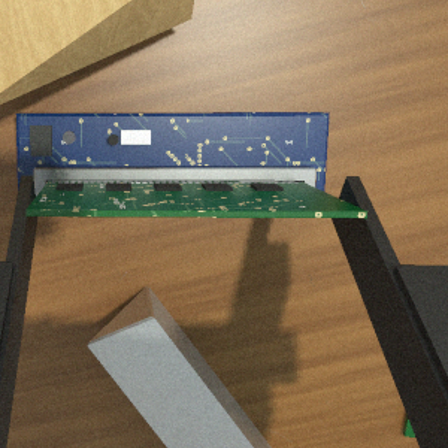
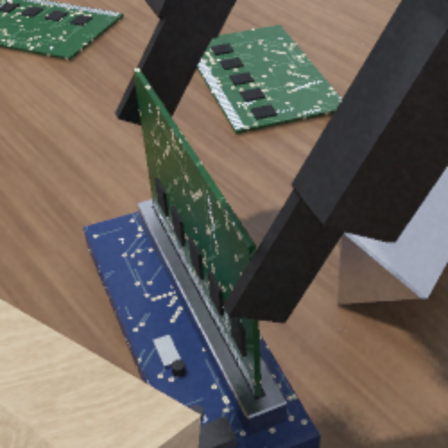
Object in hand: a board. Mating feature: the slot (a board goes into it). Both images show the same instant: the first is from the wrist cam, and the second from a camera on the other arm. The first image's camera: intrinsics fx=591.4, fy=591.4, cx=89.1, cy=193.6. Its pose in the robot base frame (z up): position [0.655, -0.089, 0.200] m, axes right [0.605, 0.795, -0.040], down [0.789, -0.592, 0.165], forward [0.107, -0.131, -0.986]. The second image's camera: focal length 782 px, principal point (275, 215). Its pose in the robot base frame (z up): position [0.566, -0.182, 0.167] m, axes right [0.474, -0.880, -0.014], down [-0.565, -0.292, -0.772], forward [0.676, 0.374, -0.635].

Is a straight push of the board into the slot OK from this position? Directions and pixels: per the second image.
Yes. It's lined up and straight, so push it straight in.
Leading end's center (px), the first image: (174, 184)
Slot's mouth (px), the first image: (173, 184)
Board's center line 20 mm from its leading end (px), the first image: (181, 194)
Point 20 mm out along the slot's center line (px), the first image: (181, 195)
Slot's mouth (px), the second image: (201, 288)
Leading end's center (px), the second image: (200, 288)
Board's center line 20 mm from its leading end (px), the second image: (194, 232)
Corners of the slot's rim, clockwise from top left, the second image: (153, 208), (161, 206), (263, 392), (254, 396)
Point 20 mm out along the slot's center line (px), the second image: (195, 232)
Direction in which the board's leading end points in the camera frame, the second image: [0.01, 0.77, 0.64]
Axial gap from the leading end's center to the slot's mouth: 0.2 mm
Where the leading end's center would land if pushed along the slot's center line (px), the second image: (200, 288)
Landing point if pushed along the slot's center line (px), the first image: (174, 184)
